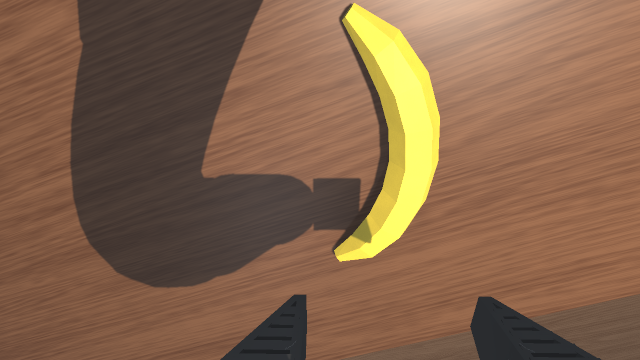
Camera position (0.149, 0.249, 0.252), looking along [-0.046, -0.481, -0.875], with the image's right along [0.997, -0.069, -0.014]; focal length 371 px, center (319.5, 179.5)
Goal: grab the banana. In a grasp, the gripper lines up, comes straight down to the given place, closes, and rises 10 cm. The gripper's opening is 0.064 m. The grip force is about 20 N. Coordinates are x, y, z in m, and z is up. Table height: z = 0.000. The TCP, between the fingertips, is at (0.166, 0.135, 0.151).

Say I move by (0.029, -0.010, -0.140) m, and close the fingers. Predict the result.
It's held firmly, and lifts cleanly.

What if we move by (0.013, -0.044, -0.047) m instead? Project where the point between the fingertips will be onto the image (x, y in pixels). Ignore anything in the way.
(399, 299)

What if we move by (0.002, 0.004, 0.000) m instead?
(394, 302)
